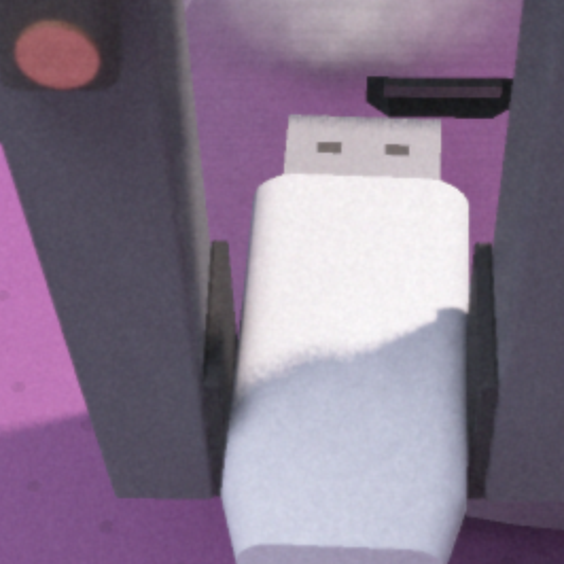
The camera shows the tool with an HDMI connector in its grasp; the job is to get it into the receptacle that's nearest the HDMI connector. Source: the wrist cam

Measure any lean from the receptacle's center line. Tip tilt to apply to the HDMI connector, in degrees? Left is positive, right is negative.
+4°
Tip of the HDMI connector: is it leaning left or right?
Right.
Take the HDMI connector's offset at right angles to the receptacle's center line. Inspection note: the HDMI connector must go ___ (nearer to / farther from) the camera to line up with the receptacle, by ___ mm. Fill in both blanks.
Farther from, 0.9 mm
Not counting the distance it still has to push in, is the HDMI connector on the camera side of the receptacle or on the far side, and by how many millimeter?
On the camera side, 0.9 mm.
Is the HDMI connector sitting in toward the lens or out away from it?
in
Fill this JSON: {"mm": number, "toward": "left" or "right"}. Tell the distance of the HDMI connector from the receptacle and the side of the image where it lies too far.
{"mm": 7.5, "toward": "left"}
